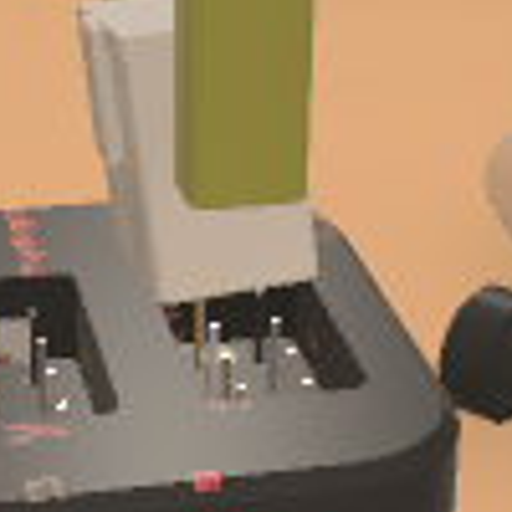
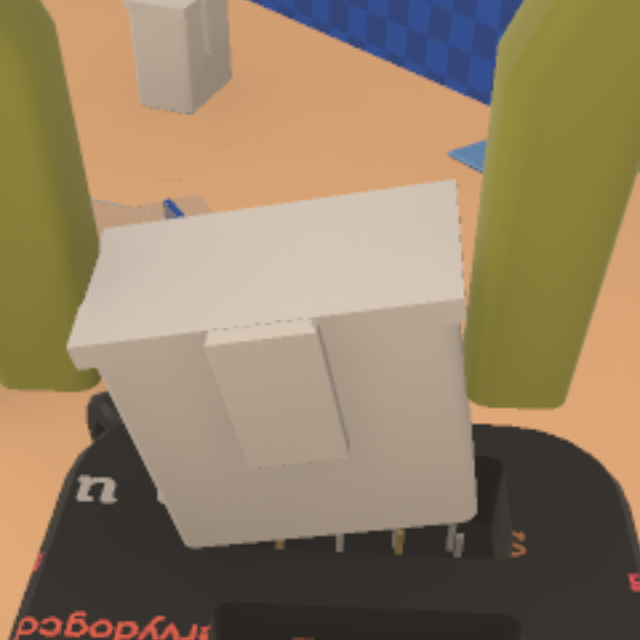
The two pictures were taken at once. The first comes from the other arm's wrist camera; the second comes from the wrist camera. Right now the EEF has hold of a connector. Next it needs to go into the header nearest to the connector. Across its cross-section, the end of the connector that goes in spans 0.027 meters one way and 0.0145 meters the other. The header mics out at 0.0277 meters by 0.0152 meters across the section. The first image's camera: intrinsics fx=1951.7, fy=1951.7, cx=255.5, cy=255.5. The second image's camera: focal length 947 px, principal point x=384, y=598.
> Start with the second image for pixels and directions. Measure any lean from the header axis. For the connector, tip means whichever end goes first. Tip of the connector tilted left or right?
Right
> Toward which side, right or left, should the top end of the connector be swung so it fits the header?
right
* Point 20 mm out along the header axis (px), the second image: x=384, y=322
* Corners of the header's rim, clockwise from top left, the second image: x=240, y=443, x=503, y=457, x=515, y=560, x=223, y=546
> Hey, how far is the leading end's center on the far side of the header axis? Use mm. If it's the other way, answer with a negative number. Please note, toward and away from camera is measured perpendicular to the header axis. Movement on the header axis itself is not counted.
-3.0
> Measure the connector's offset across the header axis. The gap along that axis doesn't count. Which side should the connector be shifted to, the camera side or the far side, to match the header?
The far side, 3.0 mm.
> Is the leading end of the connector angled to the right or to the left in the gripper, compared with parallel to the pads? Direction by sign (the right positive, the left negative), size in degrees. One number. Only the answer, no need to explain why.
11
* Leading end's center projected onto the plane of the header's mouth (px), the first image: x=210, y=305
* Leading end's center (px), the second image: x=330, y=478
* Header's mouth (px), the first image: x=251, y=322
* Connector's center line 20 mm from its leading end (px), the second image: x=279, y=299
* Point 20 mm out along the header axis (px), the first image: x=255, y=121
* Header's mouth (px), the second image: x=371, y=499
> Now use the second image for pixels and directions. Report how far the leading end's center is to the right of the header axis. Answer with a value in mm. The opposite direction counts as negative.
-4.1
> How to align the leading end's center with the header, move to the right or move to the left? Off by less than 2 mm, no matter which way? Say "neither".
Right
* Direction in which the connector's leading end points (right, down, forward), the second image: [0.15, 0.59, 0.79]
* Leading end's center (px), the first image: x=211, y=257
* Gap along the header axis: 5.0 mm
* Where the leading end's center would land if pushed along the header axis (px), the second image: x=329, y=517
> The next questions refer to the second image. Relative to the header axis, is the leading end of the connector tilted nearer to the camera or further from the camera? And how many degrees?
Further, 5°
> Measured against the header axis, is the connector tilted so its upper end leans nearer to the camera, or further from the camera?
Nearer
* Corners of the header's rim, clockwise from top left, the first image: x=143, y=265, x=293, y=252, x=373, y=387, x=202, y=404
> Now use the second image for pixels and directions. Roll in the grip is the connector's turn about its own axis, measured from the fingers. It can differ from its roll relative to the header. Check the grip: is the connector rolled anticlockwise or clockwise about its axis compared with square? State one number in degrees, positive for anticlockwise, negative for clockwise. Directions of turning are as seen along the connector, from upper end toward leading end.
0
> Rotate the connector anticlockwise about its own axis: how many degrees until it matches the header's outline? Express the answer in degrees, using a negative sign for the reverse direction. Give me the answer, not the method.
0
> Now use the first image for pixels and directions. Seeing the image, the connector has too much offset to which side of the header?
The left
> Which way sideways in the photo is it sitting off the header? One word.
left
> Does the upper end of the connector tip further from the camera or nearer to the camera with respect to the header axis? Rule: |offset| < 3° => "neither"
Further
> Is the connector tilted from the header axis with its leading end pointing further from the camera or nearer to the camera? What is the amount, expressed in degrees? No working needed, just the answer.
Nearer, 11°
